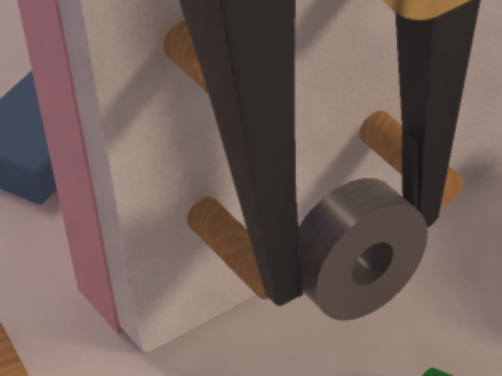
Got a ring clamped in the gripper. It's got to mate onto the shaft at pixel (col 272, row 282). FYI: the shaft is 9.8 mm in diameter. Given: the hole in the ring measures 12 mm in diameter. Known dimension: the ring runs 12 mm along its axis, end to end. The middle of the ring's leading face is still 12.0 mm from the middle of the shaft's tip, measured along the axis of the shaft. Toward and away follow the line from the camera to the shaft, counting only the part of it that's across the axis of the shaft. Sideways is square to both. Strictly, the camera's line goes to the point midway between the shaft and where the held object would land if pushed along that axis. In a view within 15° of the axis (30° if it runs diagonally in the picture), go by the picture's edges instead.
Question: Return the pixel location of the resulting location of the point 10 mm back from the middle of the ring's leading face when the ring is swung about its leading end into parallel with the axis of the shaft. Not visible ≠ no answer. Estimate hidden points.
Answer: [367, 259]
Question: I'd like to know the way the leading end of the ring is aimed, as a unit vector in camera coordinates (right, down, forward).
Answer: [-0.57, -0.61, 0.55]
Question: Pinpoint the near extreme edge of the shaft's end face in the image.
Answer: [263, 274]
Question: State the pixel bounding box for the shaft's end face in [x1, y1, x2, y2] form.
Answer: [256, 266, 289, 299]
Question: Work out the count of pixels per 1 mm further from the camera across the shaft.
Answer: 2.5
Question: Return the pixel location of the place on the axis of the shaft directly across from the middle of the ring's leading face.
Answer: [300, 310]
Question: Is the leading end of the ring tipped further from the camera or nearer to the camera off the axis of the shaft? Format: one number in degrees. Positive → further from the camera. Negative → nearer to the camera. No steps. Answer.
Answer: 0
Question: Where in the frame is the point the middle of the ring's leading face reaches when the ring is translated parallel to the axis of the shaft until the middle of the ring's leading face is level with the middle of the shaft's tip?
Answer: [313, 208]
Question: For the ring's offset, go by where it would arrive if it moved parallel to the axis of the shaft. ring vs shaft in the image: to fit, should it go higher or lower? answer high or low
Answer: low
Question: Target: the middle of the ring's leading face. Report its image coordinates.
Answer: [342, 235]
